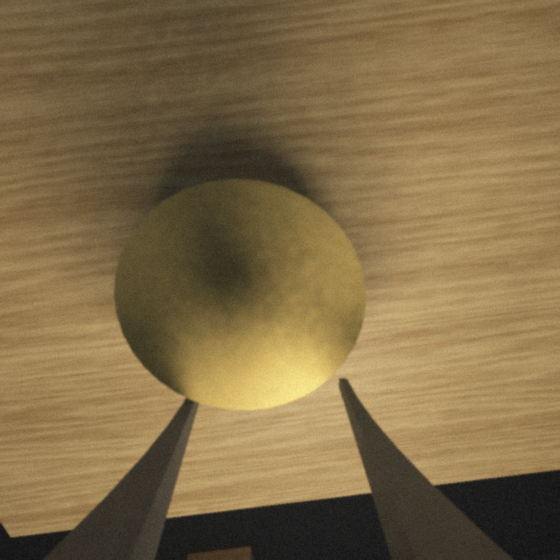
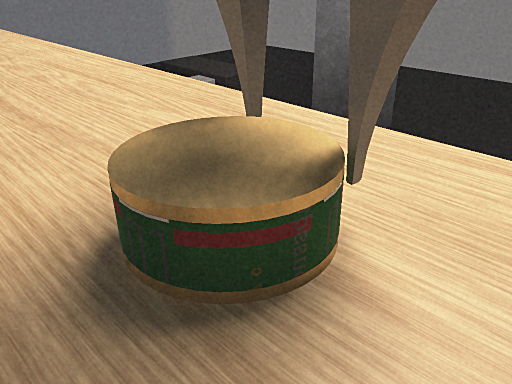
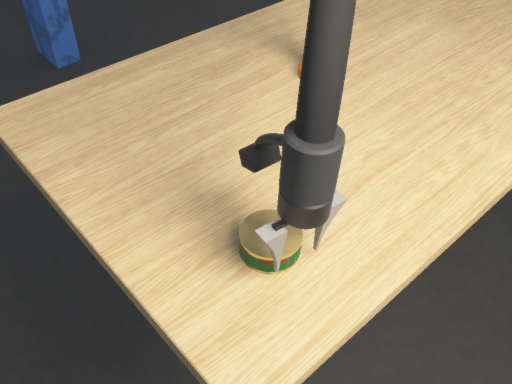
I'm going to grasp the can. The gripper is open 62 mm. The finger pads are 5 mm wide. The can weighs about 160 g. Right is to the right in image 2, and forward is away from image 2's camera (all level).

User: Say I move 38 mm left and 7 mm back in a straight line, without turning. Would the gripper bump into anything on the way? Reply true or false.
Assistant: true
